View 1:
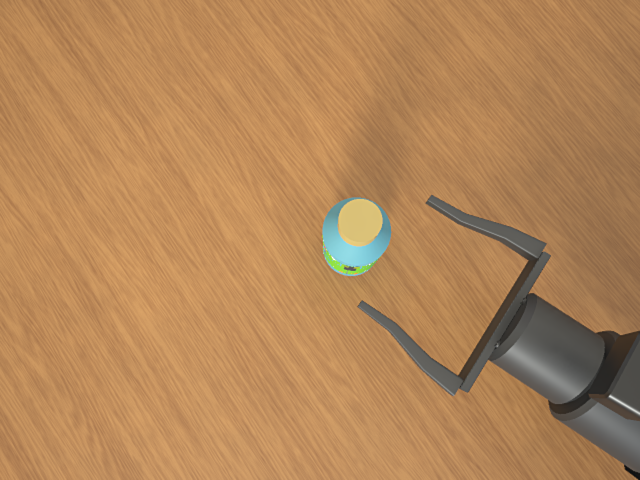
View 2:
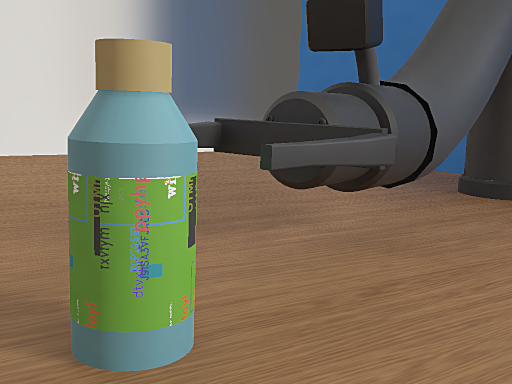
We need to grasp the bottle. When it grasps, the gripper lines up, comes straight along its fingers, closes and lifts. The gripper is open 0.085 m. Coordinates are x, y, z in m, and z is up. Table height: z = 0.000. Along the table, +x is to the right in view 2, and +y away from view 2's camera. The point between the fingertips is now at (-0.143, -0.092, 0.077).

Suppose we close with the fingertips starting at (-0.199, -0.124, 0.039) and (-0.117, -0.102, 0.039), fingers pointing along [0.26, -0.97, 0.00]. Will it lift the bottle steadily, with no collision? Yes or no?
Yes
